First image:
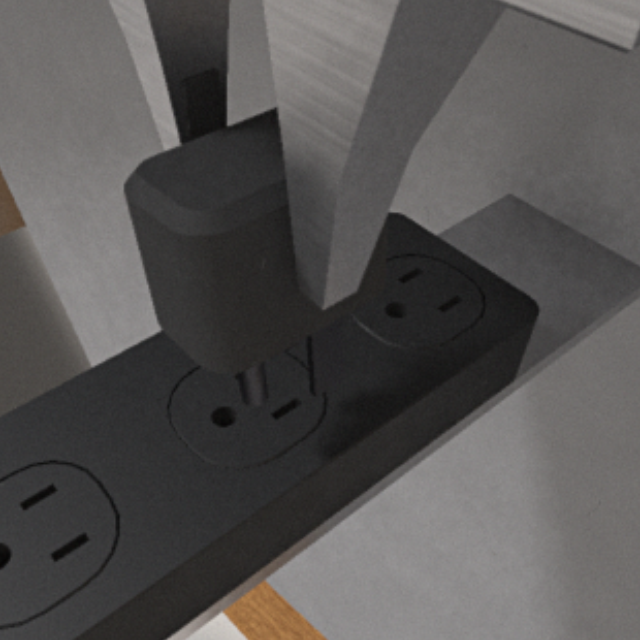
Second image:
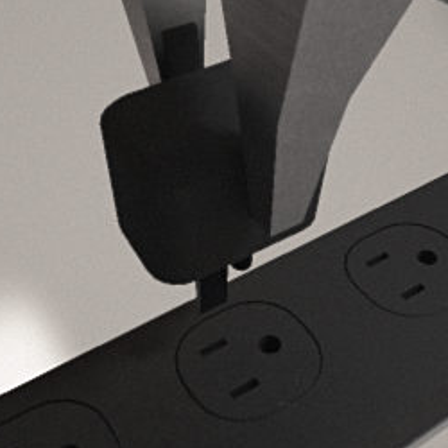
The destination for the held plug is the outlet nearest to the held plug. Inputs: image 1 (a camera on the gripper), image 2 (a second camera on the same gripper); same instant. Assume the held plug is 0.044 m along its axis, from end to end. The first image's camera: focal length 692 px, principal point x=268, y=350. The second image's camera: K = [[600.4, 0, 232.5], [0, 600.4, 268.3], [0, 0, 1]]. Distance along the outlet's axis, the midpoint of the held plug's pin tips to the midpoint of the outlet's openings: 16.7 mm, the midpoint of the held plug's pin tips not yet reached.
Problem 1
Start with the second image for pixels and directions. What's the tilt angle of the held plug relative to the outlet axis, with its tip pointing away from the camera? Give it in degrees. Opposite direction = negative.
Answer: 6

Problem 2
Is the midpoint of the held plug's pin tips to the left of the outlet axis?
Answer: Yes

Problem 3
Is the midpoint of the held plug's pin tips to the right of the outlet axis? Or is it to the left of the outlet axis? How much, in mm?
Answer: Left, 5.9 mm

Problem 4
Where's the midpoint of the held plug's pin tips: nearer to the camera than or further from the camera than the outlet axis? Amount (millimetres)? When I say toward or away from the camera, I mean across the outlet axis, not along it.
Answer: Further, 9.6 mm

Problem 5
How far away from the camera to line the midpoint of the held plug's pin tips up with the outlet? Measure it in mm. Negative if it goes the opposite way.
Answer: -9.6

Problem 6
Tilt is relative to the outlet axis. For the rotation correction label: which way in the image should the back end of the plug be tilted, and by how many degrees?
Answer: Left, 3°

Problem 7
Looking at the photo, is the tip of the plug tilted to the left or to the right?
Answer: To the left.

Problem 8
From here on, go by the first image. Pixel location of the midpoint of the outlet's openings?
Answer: x=247, y=402

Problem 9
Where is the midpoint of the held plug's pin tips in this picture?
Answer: x=281, y=382

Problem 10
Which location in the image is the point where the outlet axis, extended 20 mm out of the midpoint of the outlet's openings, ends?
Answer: x=242, y=334

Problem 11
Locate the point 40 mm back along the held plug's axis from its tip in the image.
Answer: x=259, y=178

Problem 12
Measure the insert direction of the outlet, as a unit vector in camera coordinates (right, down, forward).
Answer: [0.03, 0.67, 0.74]

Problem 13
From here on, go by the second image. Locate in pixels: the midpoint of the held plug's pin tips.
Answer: x=217, y=274

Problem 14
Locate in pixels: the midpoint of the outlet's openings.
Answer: x=248, y=356

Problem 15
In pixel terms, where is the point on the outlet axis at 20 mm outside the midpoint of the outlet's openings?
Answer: x=247, y=298

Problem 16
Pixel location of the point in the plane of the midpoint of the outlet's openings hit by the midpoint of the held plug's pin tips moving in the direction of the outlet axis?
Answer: x=220, y=322

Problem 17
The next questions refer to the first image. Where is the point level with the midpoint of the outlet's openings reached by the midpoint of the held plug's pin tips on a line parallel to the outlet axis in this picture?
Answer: x=282, y=437
